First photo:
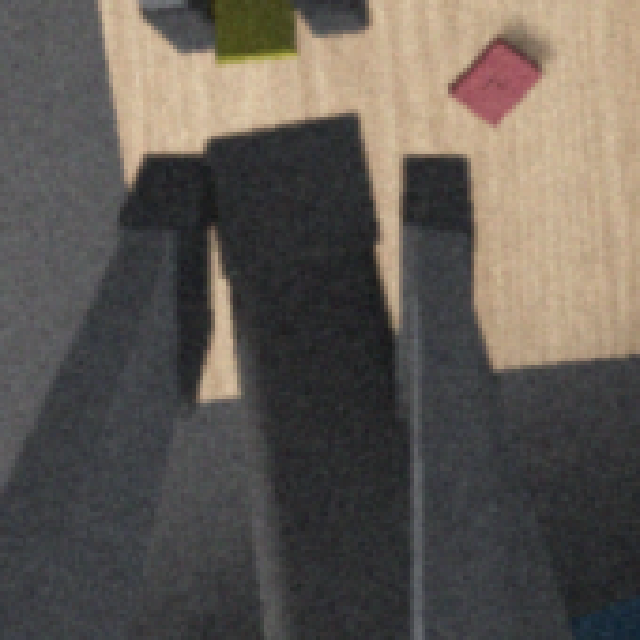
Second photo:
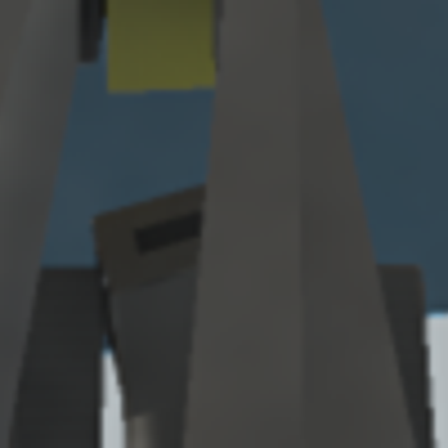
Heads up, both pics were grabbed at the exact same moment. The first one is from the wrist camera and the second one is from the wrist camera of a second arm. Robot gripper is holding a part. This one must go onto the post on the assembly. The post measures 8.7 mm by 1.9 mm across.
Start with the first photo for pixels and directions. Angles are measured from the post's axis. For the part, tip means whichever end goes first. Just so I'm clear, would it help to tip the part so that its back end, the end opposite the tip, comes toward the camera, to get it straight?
Yes

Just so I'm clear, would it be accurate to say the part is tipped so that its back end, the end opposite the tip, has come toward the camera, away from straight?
No

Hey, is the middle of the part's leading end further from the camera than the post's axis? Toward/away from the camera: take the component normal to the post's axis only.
No

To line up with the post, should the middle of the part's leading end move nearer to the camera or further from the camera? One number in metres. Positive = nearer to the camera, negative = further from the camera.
-0.005

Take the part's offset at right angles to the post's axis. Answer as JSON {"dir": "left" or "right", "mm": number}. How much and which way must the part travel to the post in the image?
{"dir": "left", "mm": 2}

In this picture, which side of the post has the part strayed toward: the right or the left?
It has strayed toward the right.

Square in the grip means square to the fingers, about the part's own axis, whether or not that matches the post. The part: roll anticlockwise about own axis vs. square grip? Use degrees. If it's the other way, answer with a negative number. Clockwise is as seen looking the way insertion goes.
-9

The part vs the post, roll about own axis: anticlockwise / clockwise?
Clockwise

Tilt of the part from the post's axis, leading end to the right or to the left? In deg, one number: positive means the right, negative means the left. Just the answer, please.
-7

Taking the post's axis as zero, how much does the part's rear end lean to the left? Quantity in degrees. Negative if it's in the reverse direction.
-7
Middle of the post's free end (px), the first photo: [256, 58]
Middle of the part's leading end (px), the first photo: [279, 130]
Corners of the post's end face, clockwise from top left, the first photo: [214, 59], [296, 51], [298, 57], [217, 65]
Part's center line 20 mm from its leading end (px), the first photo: [314, 335]
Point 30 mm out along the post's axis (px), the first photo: [267, 352]
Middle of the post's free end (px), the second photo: [160, 83]
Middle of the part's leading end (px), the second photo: [193, 225]
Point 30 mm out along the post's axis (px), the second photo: [157, 408]
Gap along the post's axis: 0.010 m
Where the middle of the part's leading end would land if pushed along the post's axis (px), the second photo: [194, 116]
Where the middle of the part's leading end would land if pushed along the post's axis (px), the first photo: [275, 40]
